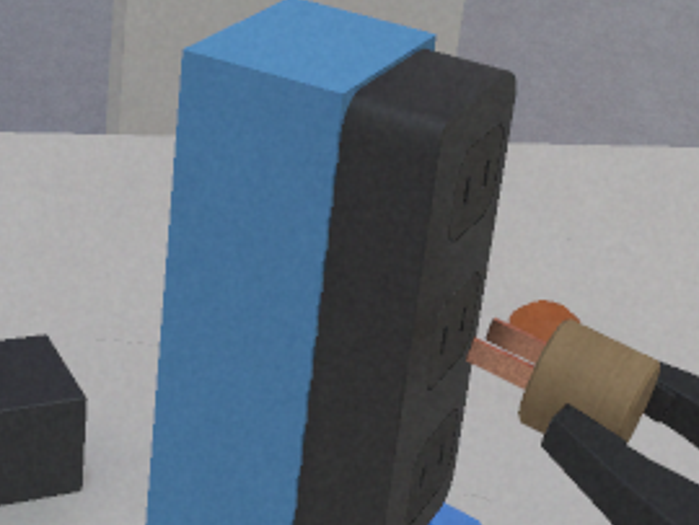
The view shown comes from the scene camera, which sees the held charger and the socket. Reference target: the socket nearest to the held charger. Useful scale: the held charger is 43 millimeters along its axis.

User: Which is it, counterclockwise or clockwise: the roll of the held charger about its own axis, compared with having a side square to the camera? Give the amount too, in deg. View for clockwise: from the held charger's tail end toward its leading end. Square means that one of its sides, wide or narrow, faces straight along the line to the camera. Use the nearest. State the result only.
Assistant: 31° counterclockwise

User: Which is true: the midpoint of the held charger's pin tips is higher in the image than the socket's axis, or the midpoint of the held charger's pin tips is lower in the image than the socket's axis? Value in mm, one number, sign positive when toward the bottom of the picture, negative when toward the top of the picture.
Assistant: 0.0

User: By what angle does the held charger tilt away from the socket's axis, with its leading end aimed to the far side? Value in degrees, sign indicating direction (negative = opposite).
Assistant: -3

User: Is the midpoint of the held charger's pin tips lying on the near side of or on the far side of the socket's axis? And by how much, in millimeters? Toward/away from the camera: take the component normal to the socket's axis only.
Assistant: Can't tell exactly from this view: probably between 3.0 mm to the near side and 7.0 mm to the far side. I'd look again from closer, or from another side.

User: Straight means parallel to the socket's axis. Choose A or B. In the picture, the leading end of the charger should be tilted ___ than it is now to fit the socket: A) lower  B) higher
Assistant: A

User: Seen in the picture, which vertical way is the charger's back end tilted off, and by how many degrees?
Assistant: Down, 8°
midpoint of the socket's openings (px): (453, 329)
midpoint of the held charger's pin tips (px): (479, 338)
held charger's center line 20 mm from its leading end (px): (552, 373)
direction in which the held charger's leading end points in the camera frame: [-0.88, -0.41, 0.24]
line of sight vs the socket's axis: 74°
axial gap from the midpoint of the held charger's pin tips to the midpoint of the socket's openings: 6.9 mm
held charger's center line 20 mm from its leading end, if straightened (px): (556, 362)
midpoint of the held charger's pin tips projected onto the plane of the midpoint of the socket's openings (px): (453, 329)
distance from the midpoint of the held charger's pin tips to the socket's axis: 0.1 mm
